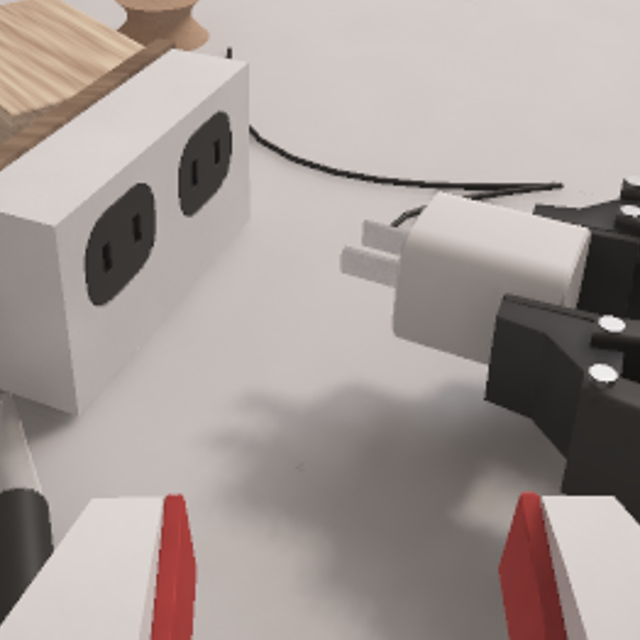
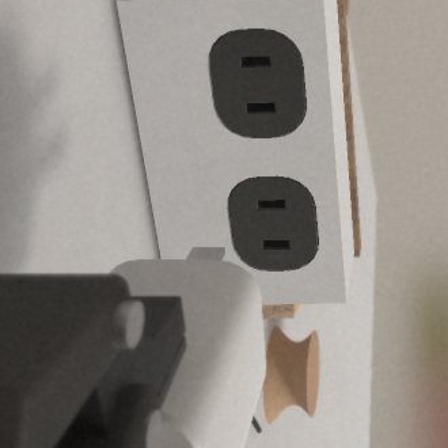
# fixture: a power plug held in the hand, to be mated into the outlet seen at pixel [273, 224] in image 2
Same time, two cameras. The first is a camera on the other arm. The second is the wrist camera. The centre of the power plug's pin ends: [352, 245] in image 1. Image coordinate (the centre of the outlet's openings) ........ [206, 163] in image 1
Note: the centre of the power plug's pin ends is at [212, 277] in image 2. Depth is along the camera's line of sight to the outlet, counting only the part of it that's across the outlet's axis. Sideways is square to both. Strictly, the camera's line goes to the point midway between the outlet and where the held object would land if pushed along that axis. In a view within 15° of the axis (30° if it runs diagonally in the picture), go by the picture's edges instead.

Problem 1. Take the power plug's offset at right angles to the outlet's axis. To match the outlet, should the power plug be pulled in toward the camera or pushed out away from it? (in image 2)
Pushed out
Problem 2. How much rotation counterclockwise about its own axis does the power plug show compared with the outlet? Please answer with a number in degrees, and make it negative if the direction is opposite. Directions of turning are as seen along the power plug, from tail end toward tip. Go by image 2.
-2
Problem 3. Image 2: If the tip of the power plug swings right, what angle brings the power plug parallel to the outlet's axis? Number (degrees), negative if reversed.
-1
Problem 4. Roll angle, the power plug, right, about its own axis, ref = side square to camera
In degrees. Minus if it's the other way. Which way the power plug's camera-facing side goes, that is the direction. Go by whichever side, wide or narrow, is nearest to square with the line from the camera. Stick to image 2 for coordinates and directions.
-27
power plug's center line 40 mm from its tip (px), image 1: [526, 293]
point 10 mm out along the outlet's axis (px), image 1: [240, 171]
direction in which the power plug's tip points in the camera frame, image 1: [-0.90, -0.23, 0.38]
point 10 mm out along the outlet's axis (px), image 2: [265, 246]
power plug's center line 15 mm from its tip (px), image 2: [187, 327]
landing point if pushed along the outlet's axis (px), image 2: [263, 162]
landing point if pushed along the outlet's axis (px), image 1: [170, 200]
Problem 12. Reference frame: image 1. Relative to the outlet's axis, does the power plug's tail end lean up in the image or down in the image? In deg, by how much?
down, 2°
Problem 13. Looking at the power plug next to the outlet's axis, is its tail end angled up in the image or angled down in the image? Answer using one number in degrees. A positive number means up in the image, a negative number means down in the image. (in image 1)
-2
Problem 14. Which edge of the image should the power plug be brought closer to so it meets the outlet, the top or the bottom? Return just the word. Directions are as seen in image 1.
top
